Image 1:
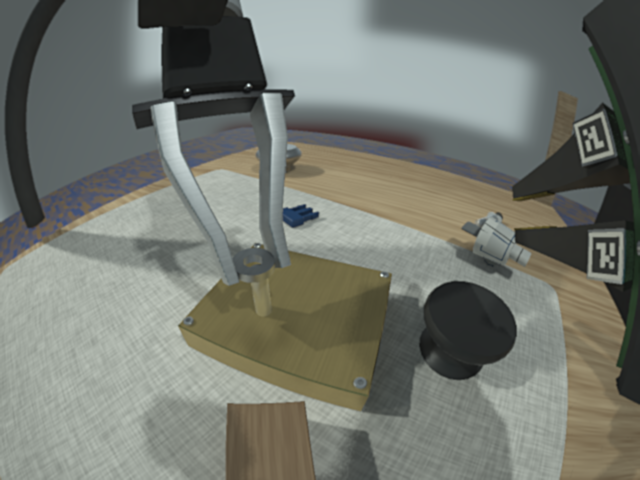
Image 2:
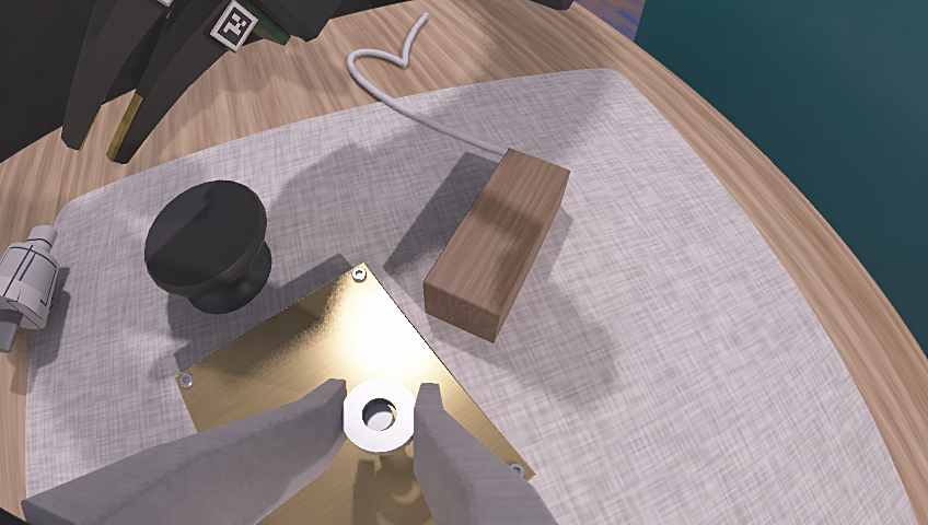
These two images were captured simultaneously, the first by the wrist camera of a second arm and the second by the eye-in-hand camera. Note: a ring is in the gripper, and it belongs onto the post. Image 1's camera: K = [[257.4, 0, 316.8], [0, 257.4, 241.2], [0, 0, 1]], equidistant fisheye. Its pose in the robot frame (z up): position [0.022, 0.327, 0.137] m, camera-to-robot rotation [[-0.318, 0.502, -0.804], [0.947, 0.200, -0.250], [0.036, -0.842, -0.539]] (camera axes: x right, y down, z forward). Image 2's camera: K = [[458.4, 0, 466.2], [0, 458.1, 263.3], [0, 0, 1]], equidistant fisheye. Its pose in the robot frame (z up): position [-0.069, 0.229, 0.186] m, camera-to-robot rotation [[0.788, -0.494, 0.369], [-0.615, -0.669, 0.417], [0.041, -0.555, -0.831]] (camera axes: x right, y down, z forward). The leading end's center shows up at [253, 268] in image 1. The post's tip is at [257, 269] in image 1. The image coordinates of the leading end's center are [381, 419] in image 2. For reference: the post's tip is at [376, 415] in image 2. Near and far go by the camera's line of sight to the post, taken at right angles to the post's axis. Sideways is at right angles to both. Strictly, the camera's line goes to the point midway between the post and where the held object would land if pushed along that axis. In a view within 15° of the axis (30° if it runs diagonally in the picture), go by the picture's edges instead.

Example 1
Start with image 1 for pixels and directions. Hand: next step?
Swing the ring's top 3 degrees away from the camera, pivoting on its leading end. Move the ring 2 mm right and 1 mm toward the camera. Then push it straight on.
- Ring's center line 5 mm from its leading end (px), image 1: [252, 260]
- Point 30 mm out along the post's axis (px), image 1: [252, 217]
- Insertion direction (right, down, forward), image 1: [-0.04, 0.84, 0.54]
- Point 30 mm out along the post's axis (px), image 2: [358, 382]
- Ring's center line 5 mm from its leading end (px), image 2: [379, 414]
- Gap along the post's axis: 1 mm
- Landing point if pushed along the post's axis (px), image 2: [382, 420]
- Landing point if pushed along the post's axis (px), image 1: [253, 269]
